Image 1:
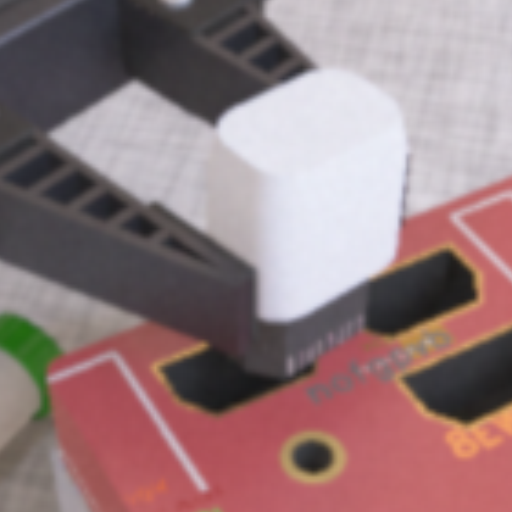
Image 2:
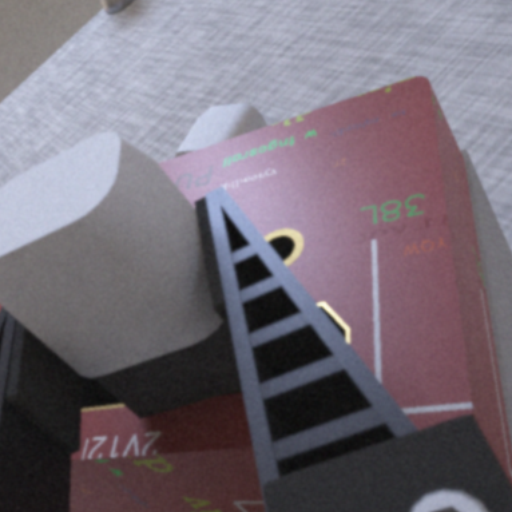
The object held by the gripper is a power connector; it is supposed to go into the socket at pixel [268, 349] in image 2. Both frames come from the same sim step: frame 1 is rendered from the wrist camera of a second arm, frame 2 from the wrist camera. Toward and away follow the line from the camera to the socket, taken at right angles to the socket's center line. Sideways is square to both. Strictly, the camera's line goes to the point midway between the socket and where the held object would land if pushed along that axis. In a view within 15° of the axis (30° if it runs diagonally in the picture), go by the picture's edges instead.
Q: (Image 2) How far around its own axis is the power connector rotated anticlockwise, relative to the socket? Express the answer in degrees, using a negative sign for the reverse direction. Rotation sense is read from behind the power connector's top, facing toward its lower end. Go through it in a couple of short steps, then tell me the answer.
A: Across its lower end, its midline runs from [143, 386] to [272, 343]
Matched to the socket, that would run from [144, 375] to [272, 355]
So it's rolled about 10° anticlockwise
Answer: +10
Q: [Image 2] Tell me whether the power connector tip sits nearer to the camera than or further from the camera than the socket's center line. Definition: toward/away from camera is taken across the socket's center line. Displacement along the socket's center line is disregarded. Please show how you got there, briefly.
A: Image 2: lower end at [204, 365], socket at [268, 349]
Image 1: lower end at [298, 332], socket at [244, 366]
Let g be the gap along the axis, d the offset away from image 2's camera, and s the offset to the right in image 2
s ≈ -8.8 mm
In image 2 it looks 3.8 mm out along the axis: 0.68 g + 0.73 d + 0.04 s = 3.8
In image 1 it looks 5.1 mm out along the axis: 0.66 g - 0.27 d - 0.7 s = 5.1
Solving: g = 0.5 mm, d = 5.2 mm
Answer: Further
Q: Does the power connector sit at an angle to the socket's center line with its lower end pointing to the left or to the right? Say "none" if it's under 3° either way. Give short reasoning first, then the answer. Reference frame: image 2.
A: Lower end at [204, 365]
30 mm back along its center line: [87, 244]
If it were straight, that would be at [92, 240]
The difference has a component of 5.9 px to the left
At about 7.65 px/mm, that's 5.9 / 7.65 = 0.8 mm
Its top leans asin(0.8 / 30) = 2° that way, so its lower end points to the right
Answer: none
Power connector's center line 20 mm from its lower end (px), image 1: [303, 232]
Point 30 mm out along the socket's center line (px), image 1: [244, 215]
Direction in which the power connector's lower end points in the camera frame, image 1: [-0.02, 0.72, 0.70]
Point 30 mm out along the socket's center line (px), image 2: [161, 215]
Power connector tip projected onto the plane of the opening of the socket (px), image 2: [206, 367]
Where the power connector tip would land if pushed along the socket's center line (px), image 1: [298, 334]
